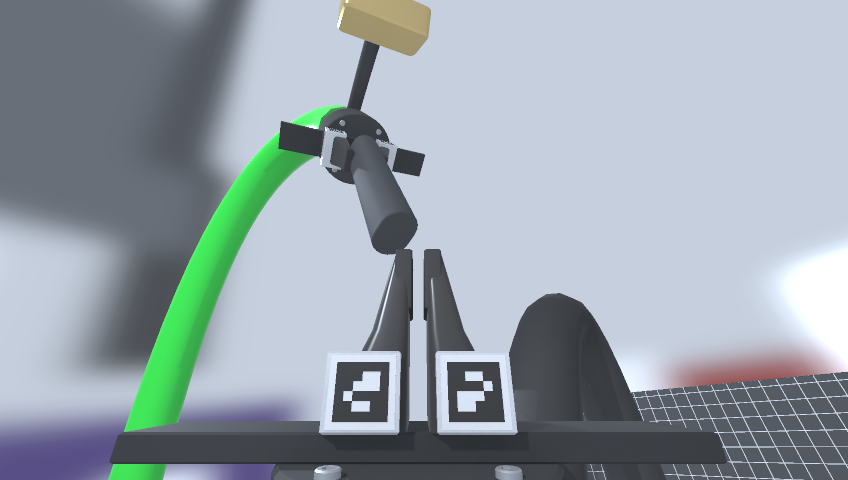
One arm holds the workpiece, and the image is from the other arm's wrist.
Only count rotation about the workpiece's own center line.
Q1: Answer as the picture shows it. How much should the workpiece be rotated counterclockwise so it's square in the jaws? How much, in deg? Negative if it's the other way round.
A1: +15
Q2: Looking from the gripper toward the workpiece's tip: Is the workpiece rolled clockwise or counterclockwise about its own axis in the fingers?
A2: Counterclockwise
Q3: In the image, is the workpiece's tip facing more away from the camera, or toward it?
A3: Toward
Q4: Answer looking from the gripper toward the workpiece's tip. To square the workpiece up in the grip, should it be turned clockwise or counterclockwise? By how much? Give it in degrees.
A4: 15° clockwise
